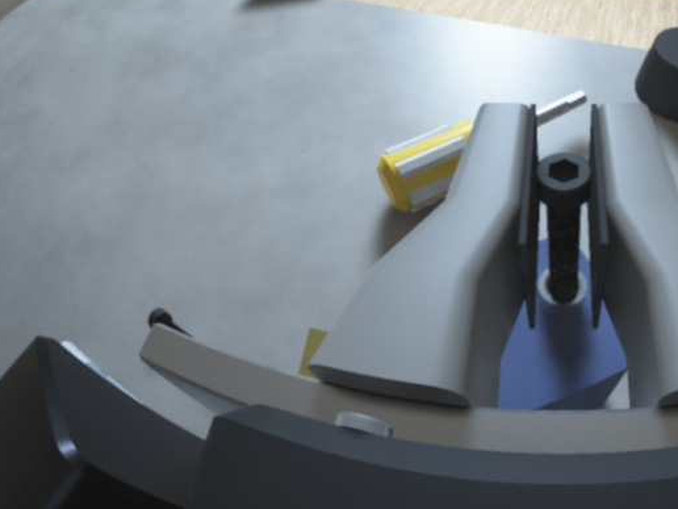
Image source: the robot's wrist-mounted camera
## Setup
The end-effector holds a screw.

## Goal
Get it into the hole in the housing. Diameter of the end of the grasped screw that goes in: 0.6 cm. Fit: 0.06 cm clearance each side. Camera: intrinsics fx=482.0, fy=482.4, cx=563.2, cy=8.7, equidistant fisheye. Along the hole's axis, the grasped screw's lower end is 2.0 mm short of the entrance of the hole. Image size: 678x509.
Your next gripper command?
Swing the screw's top 5° right and 3° to the near side, pivoting on its tip. Shift the screw 3.0 mm to the far side. Then push it straight in.
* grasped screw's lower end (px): (563, 293)
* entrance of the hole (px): (562, 284)
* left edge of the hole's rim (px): (546, 282)
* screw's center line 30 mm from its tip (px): (563, 206)
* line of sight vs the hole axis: 27°
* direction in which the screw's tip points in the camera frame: [0.00, 0.89, 0.46]
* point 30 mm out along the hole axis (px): (576, 207)
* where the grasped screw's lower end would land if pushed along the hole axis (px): (563, 296)
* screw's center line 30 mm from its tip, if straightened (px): (577, 215)
